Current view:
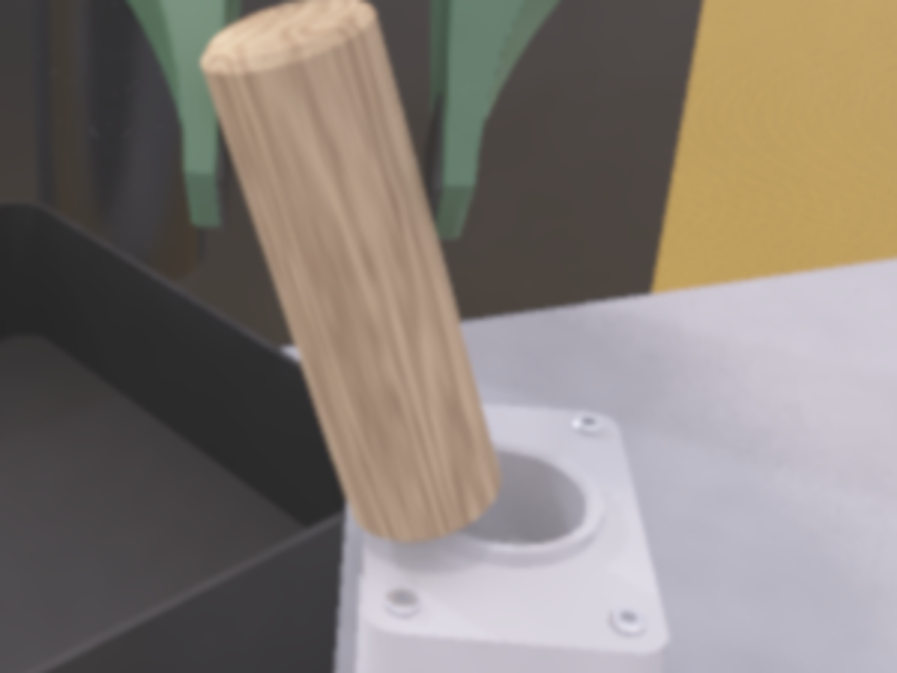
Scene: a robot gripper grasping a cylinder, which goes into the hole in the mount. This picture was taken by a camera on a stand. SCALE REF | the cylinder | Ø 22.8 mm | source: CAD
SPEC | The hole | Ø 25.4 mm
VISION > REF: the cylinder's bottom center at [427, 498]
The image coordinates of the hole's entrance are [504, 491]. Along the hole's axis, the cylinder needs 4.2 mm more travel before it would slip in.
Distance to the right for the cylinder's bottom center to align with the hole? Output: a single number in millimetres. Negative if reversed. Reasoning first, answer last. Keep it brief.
Bottom at [427, 498], hole at [504, 491]
Gap along the axis ≈ 4.2 mm
Pushed straight in, it lands at [425, 521]
Its miss has a component of 75.2 px to the left
Scale that way ≈ 6.62 px/mm
Offset = 75.2 / 6.62 = 11.4 mm
Final answer: 11.4
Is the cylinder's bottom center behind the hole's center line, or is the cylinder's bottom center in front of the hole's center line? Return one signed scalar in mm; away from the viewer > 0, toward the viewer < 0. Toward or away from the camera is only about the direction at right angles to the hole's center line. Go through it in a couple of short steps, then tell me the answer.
Bottom at [427, 498], hole at [504, 491]
Gap along the axis ≈ 4.2 mm
Pushed straight in, it lands at [425, 521]
Its miss has a component of 40.7 px toward the viewer
Scale that way ≈ 3.84 px/mm
Offset = 40.7 / 3.84 = 10.6 mm
Final answer: -10.6
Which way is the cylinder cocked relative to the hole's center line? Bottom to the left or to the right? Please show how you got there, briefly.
Bottom at [427, 498]
50 mm back along its center line: [337, 201]
If it were straight, that would be at [459, 188]
The difference has a component of 119.5 px to the left
At about 7.54 px/mm, that's 119.5 / 7.54 = 15.8 mm
Its back end leans asin(15.8 / 50) = 18° that way, so its bottom points to the right
Final answer: right
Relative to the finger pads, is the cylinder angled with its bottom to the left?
no
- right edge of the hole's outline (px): [587, 502]
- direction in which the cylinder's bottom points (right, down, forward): [0.29, 0.86, 0.43]
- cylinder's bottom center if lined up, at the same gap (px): [507, 469]
